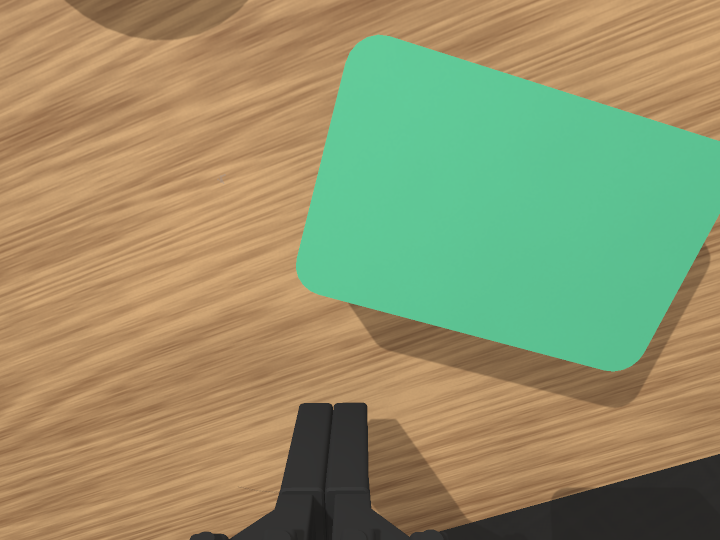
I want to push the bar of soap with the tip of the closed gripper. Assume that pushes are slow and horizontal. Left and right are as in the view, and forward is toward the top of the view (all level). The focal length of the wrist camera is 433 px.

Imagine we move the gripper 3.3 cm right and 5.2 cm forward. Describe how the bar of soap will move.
It slides along with almost no turn.
